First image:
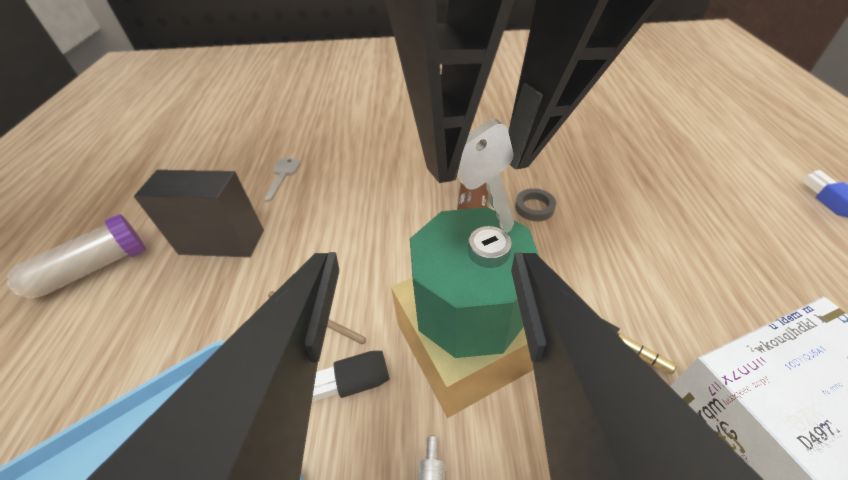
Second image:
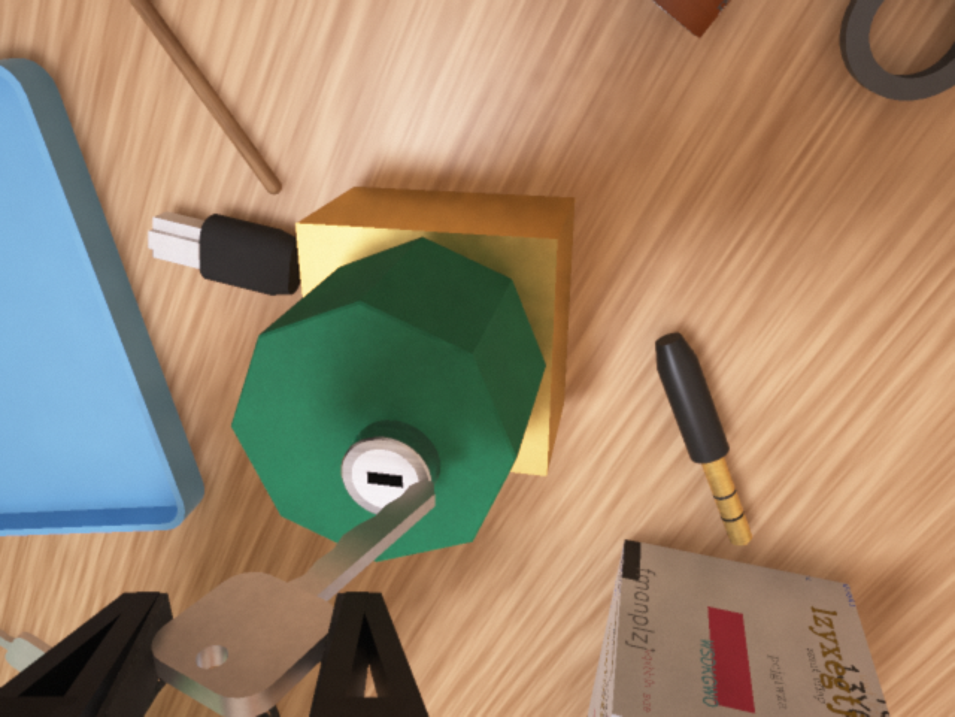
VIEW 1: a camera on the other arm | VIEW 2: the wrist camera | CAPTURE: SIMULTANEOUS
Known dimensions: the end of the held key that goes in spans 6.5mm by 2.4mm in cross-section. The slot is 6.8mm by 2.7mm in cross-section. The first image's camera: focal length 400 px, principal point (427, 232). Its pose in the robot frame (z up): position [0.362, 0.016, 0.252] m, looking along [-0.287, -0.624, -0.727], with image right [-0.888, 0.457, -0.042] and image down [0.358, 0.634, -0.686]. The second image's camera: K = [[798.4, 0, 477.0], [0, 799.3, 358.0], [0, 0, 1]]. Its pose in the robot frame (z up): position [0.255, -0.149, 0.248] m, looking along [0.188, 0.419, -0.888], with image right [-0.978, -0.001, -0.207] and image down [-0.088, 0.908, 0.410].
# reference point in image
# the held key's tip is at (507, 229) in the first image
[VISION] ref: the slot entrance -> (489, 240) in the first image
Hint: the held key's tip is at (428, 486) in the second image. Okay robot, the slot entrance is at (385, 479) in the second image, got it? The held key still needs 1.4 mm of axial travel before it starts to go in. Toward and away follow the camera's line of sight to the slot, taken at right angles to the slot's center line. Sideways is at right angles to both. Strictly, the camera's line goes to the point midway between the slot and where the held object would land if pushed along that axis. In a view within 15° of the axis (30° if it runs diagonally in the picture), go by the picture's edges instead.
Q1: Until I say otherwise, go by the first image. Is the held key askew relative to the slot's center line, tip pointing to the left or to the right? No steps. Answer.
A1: right

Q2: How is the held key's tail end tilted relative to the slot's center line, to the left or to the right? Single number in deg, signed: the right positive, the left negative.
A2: -15

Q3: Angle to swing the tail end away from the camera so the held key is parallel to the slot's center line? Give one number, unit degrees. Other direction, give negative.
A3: 11

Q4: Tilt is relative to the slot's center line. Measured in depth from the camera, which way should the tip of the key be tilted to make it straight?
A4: Toward the camera

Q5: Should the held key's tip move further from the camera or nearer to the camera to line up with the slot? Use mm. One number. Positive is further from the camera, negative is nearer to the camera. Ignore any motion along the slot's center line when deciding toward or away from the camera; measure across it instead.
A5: -6

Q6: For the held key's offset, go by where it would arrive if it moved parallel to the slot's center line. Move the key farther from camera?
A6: No

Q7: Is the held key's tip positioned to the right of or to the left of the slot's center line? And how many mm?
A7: right, 6 mm
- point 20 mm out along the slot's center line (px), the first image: (493, 203)
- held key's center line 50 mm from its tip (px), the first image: (477, 139)
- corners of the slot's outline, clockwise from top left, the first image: (480, 241), (495, 235), (498, 239), (484, 246)
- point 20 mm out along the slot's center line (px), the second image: (345, 549)
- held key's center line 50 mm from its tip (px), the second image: (206, 673)
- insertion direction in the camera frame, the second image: [0.21, -0.41, 0.89]
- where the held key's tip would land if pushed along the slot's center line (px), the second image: (430, 482)
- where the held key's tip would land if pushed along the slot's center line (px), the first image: (506, 232)
